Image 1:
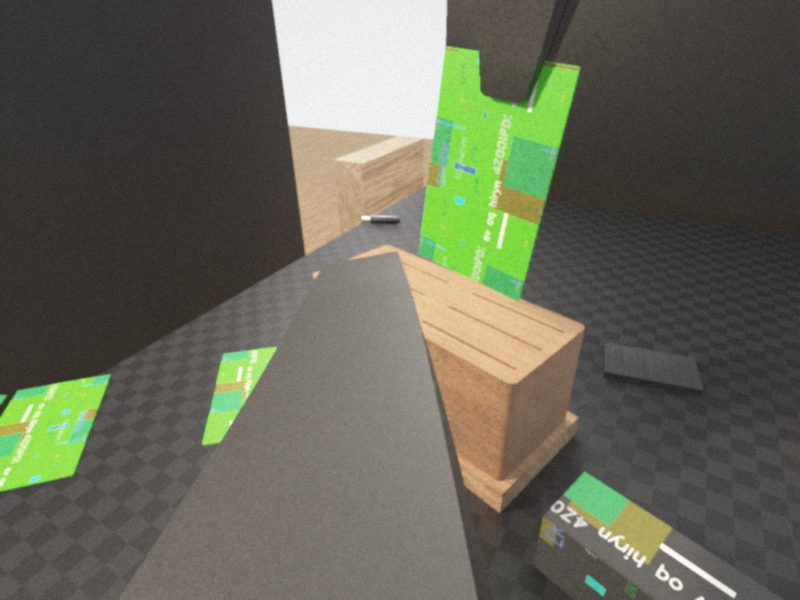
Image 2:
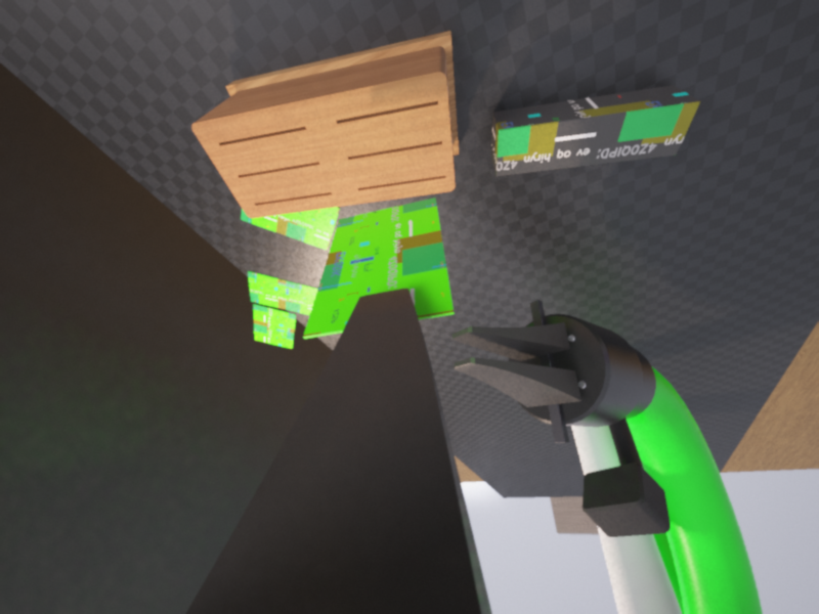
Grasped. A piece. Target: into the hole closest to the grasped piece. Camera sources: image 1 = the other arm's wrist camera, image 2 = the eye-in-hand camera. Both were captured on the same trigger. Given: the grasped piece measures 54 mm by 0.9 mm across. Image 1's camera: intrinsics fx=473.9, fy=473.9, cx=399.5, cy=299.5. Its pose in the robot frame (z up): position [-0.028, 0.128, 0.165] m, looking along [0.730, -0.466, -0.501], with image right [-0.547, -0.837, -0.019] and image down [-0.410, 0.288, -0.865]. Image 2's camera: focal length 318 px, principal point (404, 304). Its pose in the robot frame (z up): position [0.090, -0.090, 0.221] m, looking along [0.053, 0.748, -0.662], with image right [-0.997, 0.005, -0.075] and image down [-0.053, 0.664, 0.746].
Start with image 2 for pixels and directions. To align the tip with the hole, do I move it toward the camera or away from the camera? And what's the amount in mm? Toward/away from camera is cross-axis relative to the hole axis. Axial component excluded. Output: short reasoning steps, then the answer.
Image 2: tip at (386, 209), hole at (400, 183)
Image 1: tip at (465, 276), hole at (465, 343)
Let g be the gap along the axis, d the offset away from image 2's camera, and s the offset to the right in image 2
s ≈ -5.3 mm
In image 2 it looks 14.4 mm out along the axis: 0.47 g + 0.88 d + 0.02 s = 14.4
In image 1 it looks 29.1 mm out along the axis: 0.82 g - 0.29 d - 0.49 s = 29.1
Solving: g = 32.1 mm, d = -0.7 mm
Final answer: 0.7 mm away
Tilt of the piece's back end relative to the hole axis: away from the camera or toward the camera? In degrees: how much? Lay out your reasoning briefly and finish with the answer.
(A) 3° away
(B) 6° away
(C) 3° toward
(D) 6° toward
If it were straight, the piece would be seen about 33° from end-on
It's seen about 27° from end-on
Its back end leans 33 - 27 = 6° toward the camera, so its tip points away from the camera
Final answer: D
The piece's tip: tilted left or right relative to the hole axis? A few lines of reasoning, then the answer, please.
Tip at (386, 209)
50 mm back along its center line: (381, 264)
If it were straight, that would be at (373, 271)
The difference has a component of 6.6 px right
At about 2.32 px/mm, that's 6.6 / 2.32 = 2.8 mm
Its back end leans asin(2.8 / 50) = 3° that way, so its tip points left
Final answer: Left
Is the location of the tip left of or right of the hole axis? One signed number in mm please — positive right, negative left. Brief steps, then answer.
Tip at (386, 209), hole at (400, 183)
Gap along the axis ≈ 32.1 mm
Pushed straight in, it lands at (392, 180)
Its miss has a component of 8.8 px left
Scale that way ≈ 1.65 px/mm
Offset = 8.8 / 1.65 = 5.3 mm
Final answer: -5.3
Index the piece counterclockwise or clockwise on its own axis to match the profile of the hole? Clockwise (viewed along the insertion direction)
Clockwise
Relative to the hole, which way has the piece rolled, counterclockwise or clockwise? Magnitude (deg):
3° counterclockwise
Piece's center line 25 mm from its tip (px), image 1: (475, 222)
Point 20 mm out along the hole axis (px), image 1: (468, 306)
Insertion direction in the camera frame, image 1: [0.02, 0.87, 0.50]
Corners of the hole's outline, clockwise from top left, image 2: (358, 188), (444, 175), (444, 178), (359, 190)
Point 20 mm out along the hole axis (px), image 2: (397, 200)
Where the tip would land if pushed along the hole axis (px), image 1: (461, 337)
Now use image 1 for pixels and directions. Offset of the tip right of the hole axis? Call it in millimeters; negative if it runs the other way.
-2.1
